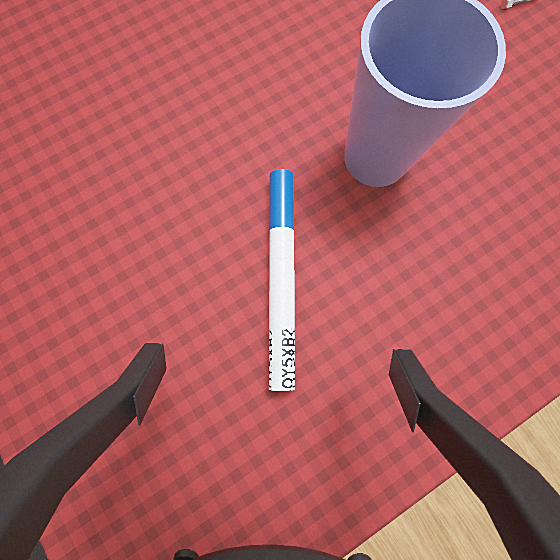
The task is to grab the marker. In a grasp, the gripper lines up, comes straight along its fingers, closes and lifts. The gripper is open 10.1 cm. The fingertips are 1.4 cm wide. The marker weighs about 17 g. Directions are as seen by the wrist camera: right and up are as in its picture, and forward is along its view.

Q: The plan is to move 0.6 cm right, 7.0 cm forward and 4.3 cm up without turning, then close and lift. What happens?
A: It's held firmly, and lifts cleanly.
